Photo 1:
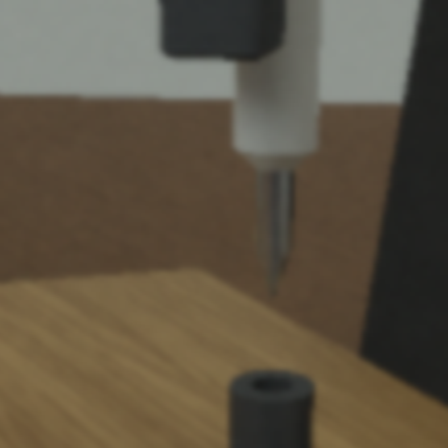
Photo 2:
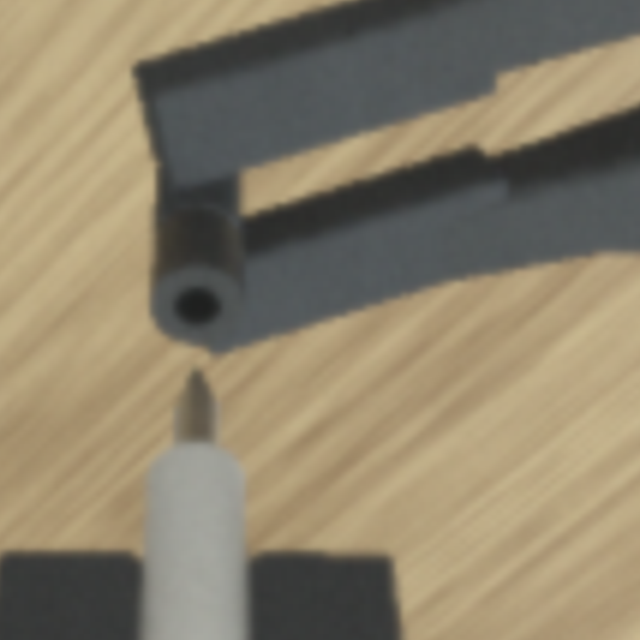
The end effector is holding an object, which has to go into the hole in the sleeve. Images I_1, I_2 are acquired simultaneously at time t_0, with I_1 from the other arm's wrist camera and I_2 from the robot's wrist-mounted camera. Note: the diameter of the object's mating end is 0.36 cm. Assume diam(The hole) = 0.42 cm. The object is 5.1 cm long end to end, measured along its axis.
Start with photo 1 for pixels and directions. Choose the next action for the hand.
It's lined up and straight, so guide it straight in.
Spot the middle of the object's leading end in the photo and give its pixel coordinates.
(273, 297)
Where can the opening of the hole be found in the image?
(272, 384)
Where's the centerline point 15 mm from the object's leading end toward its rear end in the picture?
(276, 144)
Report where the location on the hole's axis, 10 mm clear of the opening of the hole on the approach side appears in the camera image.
(273, 290)
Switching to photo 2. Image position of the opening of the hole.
(197, 306)
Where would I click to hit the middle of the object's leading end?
(196, 368)
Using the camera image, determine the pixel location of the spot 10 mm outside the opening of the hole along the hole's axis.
(196, 373)
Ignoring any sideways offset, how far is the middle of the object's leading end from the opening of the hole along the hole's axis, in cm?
0.93 cm
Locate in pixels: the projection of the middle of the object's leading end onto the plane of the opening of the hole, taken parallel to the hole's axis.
(197, 306)
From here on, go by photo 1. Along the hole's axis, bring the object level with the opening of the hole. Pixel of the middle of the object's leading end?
(272, 384)
